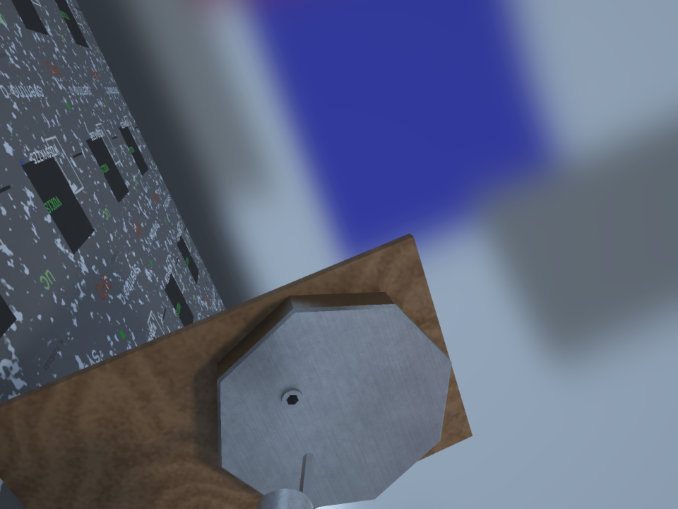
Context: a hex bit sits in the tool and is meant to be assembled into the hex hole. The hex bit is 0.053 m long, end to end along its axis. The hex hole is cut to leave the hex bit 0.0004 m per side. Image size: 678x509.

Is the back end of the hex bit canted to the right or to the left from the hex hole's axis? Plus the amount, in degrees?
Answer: left, 14.2°
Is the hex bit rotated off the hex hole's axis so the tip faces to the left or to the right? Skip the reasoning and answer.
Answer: right
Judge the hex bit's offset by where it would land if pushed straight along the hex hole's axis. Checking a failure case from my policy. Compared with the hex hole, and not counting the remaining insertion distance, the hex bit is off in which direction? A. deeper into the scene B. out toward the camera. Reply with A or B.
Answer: A
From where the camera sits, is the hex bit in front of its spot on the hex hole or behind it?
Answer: behind
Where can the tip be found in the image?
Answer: [309, 456]
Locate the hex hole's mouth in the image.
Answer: [292, 400]
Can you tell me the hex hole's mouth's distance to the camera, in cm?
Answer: 19.0 cm
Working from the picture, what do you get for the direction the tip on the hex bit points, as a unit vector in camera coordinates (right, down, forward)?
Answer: [0.02, -0.36, 0.93]
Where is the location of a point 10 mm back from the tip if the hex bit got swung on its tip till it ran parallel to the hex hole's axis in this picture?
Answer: [315, 480]
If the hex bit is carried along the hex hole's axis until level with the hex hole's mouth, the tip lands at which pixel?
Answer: [295, 403]
